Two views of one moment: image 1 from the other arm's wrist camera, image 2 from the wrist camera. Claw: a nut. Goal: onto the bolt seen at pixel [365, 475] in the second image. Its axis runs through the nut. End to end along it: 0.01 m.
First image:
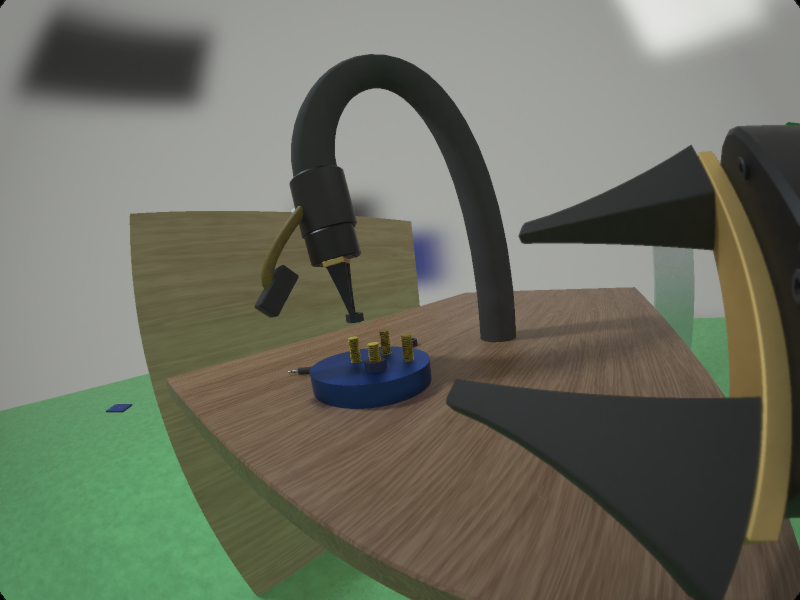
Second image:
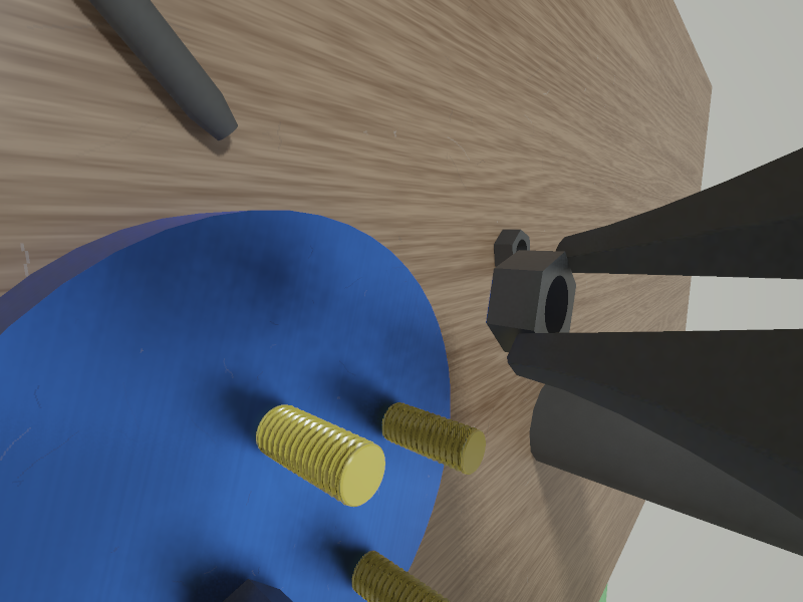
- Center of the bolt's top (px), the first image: (352,337)
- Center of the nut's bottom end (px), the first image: (355,321)
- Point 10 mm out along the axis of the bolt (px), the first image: (351,328)
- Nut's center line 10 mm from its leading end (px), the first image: (354,313)
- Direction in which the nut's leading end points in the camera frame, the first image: [0.10, 0.99, 0.10]
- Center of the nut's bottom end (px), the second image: (510,300)
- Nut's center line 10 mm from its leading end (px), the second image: (556,305)
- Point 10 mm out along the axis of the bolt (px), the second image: (406,497)
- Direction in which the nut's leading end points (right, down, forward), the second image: [-0.76, -0.10, 0.64]
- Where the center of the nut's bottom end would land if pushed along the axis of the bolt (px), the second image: (468,295)
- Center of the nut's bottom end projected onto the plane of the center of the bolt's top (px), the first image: (356,329)
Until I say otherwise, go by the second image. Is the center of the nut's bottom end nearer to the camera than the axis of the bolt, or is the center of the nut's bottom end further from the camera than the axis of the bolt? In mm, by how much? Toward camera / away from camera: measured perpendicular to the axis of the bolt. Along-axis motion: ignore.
Further, 19 mm
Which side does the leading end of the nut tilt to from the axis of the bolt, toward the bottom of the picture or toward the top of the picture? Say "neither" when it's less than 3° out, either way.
neither
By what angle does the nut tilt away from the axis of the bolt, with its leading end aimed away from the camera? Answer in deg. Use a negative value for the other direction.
0
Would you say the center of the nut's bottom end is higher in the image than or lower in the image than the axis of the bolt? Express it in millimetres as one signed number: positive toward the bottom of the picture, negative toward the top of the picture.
-41
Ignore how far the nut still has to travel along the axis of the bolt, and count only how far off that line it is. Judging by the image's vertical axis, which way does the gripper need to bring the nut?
Down
